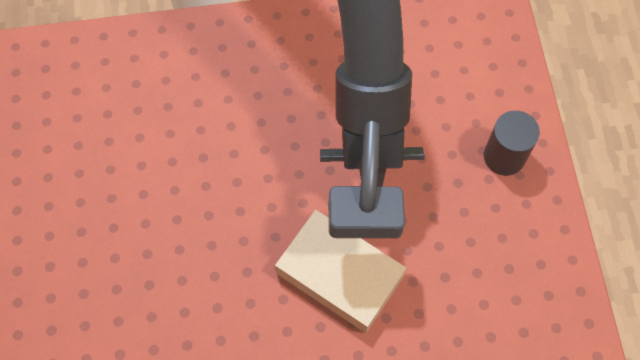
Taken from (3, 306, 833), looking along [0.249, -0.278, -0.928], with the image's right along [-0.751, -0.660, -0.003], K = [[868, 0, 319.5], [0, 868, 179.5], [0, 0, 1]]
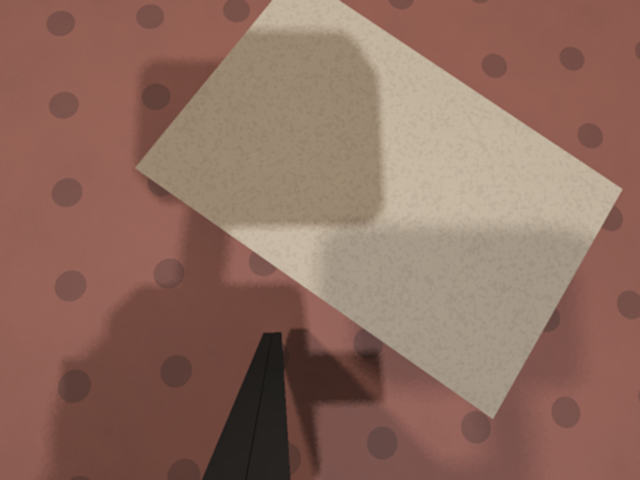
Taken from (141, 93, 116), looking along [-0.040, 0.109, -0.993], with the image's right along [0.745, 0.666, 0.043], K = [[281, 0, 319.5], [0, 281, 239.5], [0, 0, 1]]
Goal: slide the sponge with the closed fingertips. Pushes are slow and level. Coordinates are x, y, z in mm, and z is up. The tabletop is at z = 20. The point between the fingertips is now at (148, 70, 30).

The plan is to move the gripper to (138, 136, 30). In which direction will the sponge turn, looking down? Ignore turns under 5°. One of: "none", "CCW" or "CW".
none

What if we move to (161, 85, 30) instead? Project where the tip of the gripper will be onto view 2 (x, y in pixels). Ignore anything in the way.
(340, 335)

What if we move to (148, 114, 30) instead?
(368, 234)

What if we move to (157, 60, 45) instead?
(265, 421)
